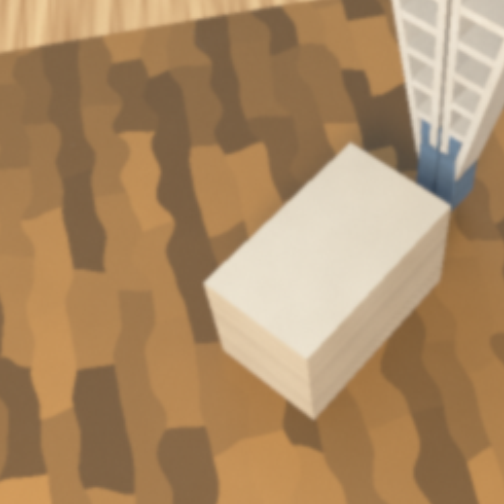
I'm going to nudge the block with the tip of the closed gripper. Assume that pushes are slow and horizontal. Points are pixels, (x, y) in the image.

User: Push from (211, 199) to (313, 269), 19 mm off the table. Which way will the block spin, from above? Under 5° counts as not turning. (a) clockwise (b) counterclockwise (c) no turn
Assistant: c
